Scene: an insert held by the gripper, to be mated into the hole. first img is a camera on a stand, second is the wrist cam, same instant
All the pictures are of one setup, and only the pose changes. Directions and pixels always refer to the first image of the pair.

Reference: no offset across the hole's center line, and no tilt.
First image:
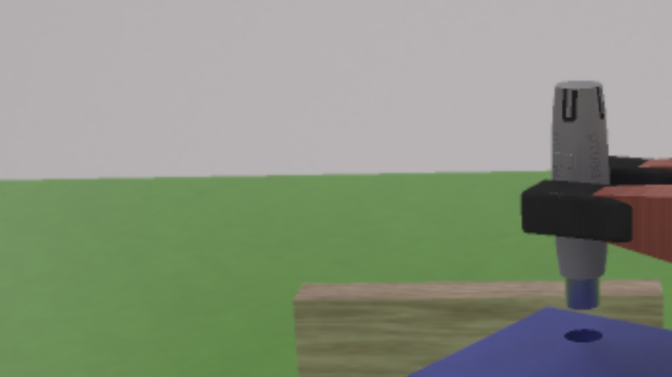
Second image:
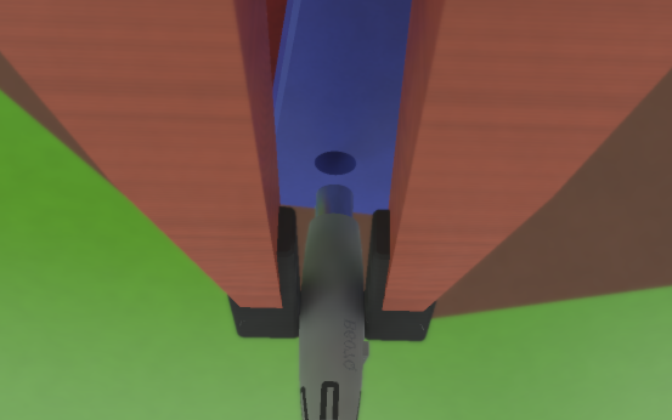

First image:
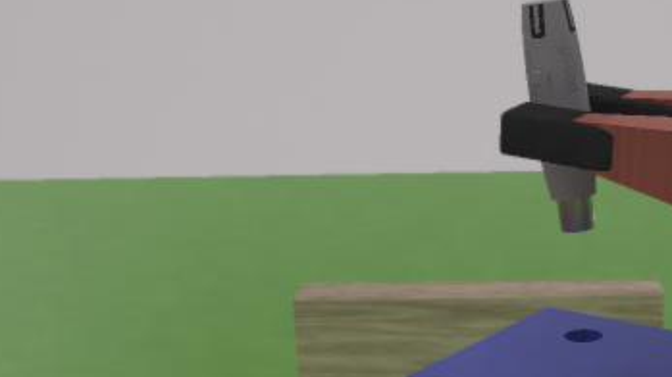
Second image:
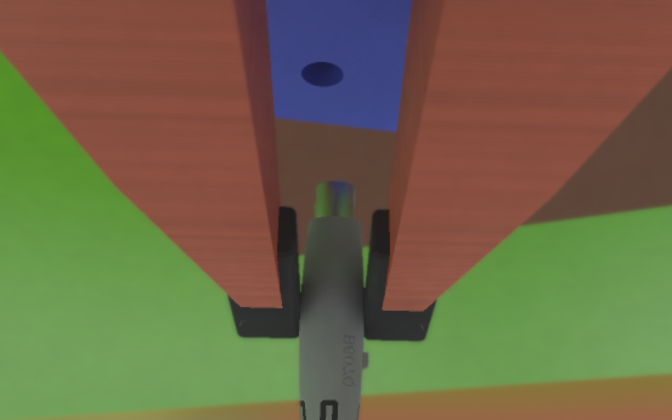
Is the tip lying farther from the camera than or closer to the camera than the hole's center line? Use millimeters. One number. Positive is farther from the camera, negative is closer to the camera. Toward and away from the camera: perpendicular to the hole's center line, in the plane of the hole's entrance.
-2.6
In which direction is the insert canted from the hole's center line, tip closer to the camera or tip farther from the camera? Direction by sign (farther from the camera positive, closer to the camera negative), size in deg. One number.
-3.4
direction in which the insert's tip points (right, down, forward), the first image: [0.15, 0.97, 0.21]
